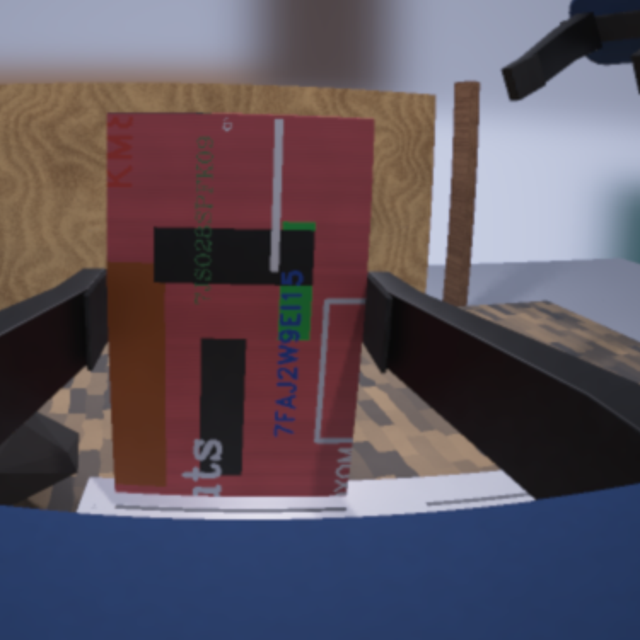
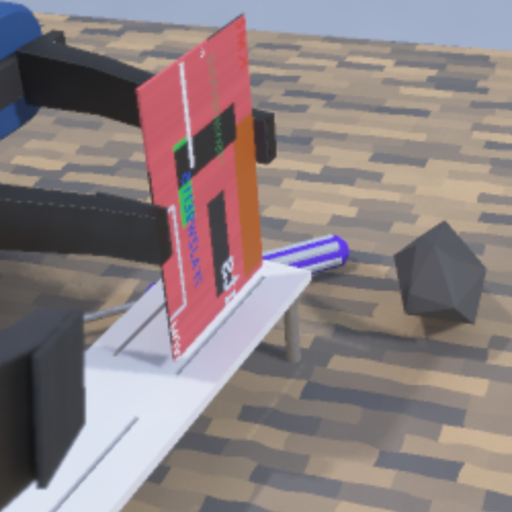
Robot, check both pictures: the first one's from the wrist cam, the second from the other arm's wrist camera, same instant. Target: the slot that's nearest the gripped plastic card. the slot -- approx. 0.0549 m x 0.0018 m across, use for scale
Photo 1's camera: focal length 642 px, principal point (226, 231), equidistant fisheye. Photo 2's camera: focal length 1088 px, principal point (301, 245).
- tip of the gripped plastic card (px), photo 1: (231, 496)
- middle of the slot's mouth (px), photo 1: (231, 510)
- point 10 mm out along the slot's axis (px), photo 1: (232, 475)
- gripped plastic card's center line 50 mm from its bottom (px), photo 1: (237, 289)
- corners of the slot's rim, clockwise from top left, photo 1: (118, 504), (344, 506), (345, 511), (116, 508)
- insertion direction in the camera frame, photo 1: [-0.02, 0.99, 0.16]
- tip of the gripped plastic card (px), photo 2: (220, 310)
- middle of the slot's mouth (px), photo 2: (222, 322)
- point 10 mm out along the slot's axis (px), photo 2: (219, 295)
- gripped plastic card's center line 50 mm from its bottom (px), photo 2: (206, 168)
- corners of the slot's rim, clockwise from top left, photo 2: (260, 276), (265, 277), (178, 374), (173, 372)
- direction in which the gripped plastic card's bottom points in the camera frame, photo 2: [0.04, 0.84, 0.55]
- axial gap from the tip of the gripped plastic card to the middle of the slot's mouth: 4.3 mm
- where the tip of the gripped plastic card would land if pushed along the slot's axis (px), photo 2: (221, 321)
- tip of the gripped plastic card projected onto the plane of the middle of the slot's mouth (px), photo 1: (230, 511)

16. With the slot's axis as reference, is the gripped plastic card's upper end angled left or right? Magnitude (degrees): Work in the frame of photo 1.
0°

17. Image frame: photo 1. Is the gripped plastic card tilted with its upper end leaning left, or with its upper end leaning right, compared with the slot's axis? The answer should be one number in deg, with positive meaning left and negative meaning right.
0

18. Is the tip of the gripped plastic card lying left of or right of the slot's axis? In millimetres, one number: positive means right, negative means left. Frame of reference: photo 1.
-0.1

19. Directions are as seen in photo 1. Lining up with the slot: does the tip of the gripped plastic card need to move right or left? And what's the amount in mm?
right, 0.1 mm
